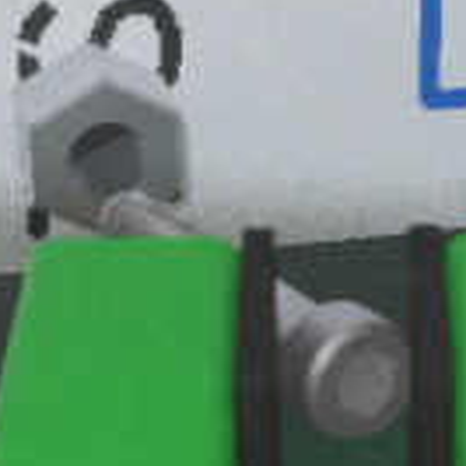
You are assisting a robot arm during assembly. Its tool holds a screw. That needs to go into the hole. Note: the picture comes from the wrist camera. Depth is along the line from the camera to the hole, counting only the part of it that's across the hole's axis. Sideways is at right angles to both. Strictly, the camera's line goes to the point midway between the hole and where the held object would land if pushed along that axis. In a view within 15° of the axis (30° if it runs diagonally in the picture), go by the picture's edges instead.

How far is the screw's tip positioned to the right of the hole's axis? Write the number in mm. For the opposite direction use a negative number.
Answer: -0.5
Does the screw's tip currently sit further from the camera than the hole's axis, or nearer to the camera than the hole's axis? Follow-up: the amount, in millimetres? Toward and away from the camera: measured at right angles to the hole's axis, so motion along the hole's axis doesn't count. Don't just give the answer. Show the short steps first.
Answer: Tip at [128, 222], hole at [108, 160]
Gap along the axis ≈ 9.1 mm
Pushed straight in, it lands at [107, 175]
Its miss has a component of 13.9 px further from the camera
Scale that way ≈ 12.27 px/mm
Offset = 13.9 / 12.27 = 1.1 mm
Answer: Further, 1.1 mm
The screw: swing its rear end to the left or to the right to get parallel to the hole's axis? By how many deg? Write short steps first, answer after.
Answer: Tip at [128, 222]
30 mm back along its center line: [335, 363]
If it were straight, that would be at [214, 413]
The difference has a component of 131.8 px to the right
At about 16.45 px/mm, that's 131.8 / 16.45 = 8.0 mm
Its rear end leans asin(8.0 / 30) = 15° that way, so its tip points to the left
Answer: Left, 15 degrees
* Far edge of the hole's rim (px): [123, 194]
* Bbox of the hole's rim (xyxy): [67, 122, 147, 198]
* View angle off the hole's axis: 23 degrees
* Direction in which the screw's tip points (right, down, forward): [-0.48, -0.30, 0.83]
